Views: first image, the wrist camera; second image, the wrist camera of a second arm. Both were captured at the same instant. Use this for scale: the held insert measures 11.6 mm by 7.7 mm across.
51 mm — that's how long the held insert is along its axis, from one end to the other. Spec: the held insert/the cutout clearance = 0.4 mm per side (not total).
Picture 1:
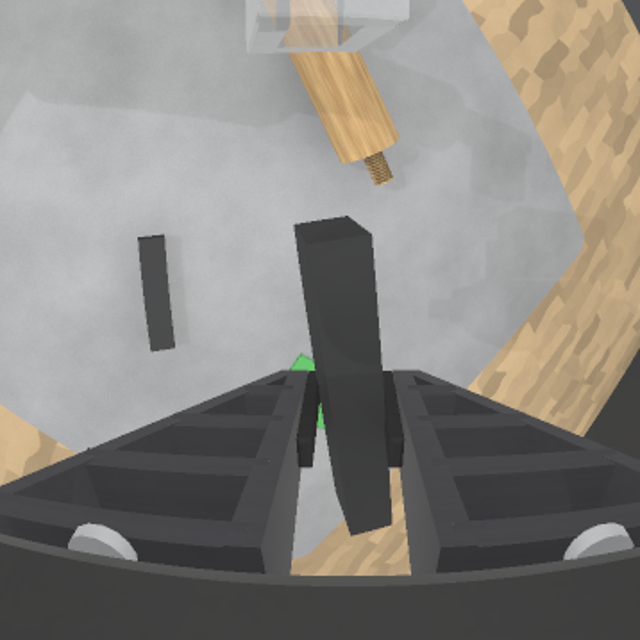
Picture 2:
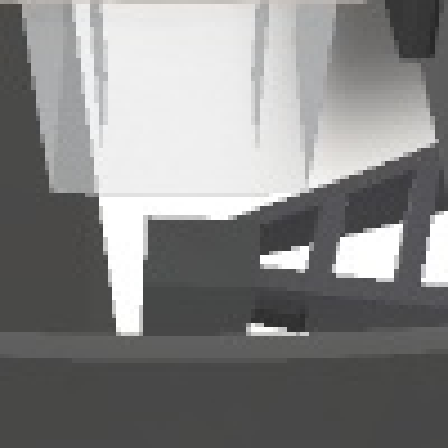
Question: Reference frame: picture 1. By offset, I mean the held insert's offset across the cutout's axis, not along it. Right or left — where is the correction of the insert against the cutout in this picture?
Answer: Left

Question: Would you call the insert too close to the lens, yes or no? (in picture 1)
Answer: Yes

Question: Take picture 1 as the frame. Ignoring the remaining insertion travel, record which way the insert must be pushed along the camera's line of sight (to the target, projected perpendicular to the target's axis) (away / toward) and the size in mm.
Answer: Away, 2.3 mm

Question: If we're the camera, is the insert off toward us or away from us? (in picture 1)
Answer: toward us

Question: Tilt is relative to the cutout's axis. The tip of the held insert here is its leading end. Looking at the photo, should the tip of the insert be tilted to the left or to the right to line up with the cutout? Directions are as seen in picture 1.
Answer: To the right.

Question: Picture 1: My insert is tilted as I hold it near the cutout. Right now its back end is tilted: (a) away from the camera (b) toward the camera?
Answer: a

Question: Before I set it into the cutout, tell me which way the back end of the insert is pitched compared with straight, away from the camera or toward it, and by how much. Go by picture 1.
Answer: Away from the camera by 3.4°

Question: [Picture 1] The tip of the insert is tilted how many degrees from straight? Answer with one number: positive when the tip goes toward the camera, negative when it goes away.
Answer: +3.4°
